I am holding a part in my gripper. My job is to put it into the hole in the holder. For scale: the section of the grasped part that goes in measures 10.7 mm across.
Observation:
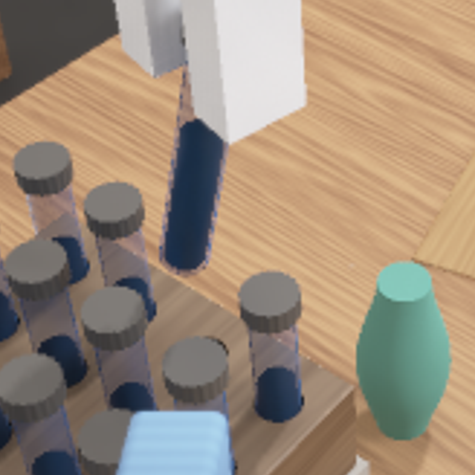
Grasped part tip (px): (183, 259)
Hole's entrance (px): (203, 355)
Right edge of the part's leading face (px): (206, 258)
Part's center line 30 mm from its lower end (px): (198, 160)
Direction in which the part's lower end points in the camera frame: [-0.21, 0.69, 0.69]
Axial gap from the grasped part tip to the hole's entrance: 40.2 mm
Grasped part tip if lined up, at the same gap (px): (187, 236)
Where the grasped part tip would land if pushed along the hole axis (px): (200, 377)
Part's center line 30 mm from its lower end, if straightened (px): (168, 155)

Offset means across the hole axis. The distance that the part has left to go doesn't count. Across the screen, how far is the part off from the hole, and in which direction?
1.4 mm to the left

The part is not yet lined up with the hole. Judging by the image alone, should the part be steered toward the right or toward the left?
Toward the right

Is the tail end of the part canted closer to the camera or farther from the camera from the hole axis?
Closer

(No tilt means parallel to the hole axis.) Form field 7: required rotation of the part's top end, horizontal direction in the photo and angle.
Left, 11°

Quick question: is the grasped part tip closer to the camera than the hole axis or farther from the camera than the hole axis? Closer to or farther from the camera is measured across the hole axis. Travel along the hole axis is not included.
Closer

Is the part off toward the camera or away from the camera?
toward the camera
